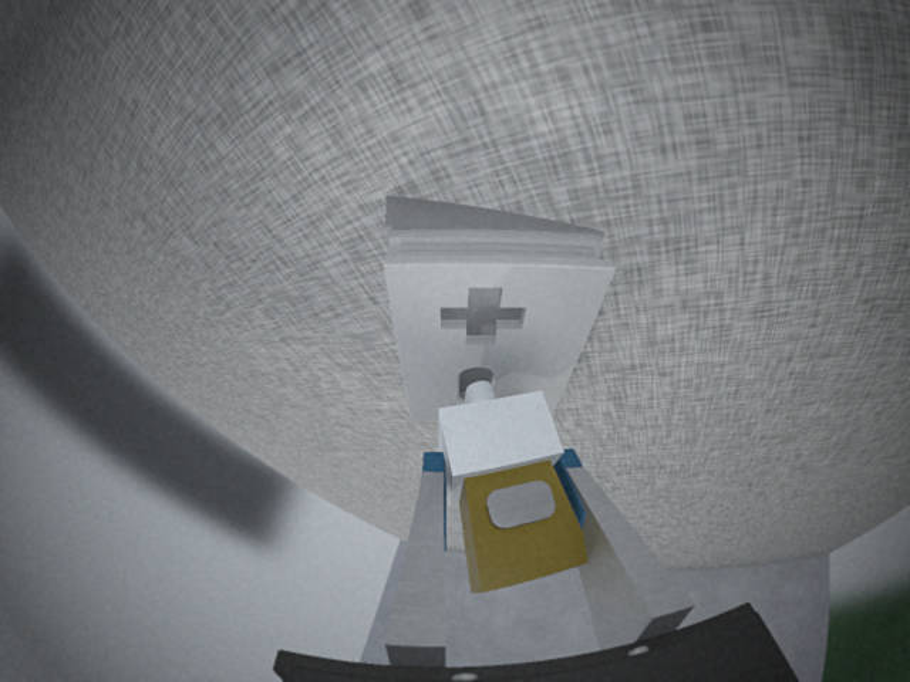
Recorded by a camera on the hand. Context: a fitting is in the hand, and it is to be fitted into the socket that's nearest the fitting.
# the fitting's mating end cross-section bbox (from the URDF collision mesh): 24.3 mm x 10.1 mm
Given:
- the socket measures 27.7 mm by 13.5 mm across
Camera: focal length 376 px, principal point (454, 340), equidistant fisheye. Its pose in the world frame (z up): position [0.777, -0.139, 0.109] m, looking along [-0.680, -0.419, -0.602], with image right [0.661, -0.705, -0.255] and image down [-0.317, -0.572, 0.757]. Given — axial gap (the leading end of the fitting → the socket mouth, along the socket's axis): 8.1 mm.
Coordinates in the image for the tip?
(476, 396)

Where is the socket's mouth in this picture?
(475, 387)

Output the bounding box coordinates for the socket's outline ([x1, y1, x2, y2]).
[459, 368, 493, 403]

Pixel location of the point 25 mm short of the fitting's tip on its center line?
(492, 455)

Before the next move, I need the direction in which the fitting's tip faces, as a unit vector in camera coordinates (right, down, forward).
[-0.20, -0.77, 0.60]

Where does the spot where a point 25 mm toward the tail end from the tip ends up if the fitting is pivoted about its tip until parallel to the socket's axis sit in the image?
(479, 456)

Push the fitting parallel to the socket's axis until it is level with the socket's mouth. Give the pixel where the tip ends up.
(476, 379)

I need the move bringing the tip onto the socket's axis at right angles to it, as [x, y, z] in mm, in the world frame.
[-4.5, -4.4, 0.0]

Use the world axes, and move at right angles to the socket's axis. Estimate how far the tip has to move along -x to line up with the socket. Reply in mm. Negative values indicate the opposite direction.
4.5

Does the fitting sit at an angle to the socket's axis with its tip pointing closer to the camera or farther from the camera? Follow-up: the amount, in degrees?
1.3° closer

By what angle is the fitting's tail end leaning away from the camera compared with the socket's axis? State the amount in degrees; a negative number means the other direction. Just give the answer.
1.3

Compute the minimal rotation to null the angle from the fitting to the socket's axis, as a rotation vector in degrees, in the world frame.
[-8, -7, 0]

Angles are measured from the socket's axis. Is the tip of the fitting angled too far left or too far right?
Too far left

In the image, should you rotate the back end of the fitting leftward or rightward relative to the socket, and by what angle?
Leftward, 10.8°

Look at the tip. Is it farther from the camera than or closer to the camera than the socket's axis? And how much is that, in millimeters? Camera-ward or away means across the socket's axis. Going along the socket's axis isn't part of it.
6.3 mm closer

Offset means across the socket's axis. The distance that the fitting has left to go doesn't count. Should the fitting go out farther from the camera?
Yes
